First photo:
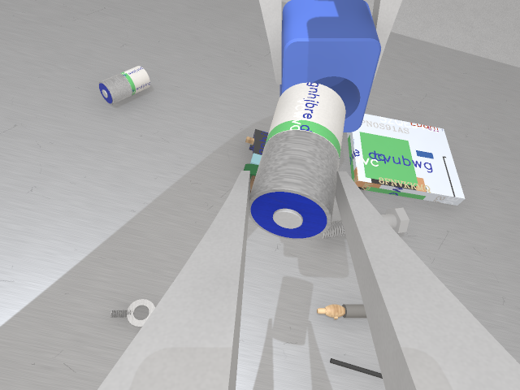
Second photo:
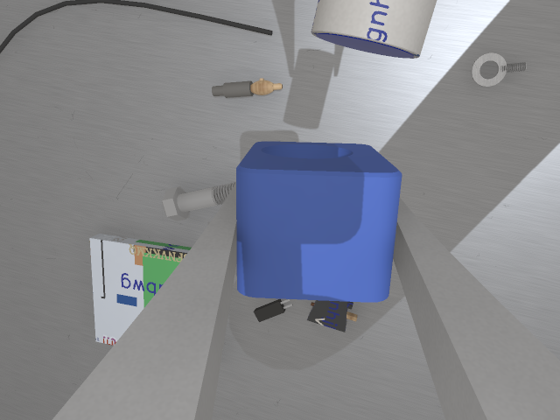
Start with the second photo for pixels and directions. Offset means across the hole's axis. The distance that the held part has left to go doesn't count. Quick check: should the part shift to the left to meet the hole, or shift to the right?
It should shift to the left.

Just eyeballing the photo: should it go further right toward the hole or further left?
It should go further left.

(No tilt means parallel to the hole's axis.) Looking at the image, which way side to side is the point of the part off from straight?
Left

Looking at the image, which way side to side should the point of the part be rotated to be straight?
Right

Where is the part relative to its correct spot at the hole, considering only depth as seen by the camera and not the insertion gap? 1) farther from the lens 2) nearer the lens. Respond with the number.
2

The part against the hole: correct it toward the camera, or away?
away
